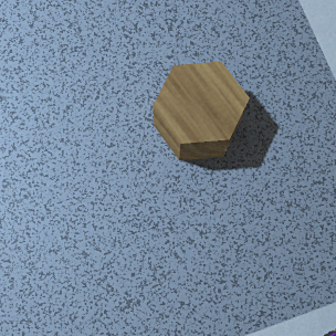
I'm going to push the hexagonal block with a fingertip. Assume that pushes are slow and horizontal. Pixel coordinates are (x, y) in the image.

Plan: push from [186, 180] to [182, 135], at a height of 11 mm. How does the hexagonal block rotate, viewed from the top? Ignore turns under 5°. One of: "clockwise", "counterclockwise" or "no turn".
clockwise
